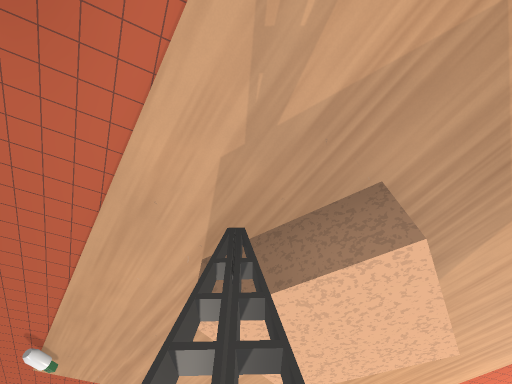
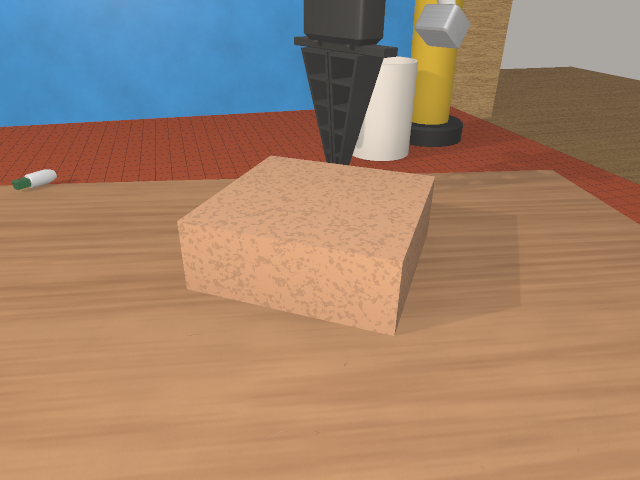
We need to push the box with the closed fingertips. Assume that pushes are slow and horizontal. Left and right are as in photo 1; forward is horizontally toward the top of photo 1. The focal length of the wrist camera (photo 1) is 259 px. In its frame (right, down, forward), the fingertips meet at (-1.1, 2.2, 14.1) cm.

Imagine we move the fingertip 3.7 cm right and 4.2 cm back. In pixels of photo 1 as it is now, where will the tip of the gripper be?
(297, 280)

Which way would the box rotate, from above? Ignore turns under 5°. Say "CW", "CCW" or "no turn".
no turn
